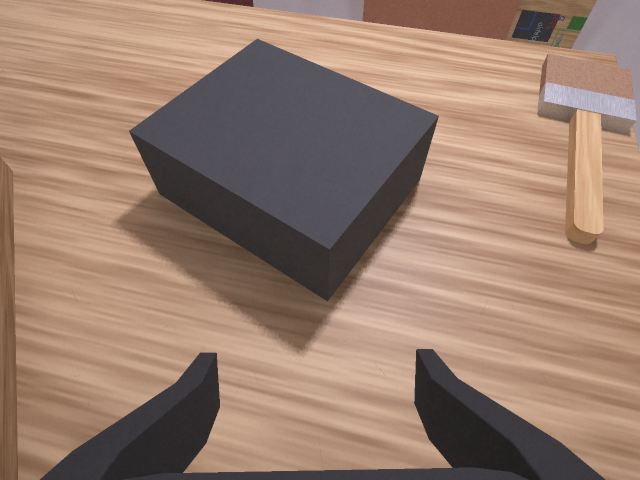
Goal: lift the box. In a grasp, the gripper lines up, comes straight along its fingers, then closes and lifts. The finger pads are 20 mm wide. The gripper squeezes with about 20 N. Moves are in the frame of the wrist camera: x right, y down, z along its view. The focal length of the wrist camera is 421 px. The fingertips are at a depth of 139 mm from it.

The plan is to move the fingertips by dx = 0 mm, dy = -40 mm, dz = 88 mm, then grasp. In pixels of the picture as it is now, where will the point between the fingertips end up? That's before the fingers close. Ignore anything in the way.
[318, 250]

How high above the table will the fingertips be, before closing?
39 mm

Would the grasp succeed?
No.

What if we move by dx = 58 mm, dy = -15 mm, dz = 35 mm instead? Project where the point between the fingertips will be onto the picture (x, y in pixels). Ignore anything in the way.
[456, 313]

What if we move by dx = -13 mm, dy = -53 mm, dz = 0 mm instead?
[278, 219]

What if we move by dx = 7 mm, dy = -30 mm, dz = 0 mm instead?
[338, 287]

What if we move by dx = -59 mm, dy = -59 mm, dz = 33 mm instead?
[172, 207]
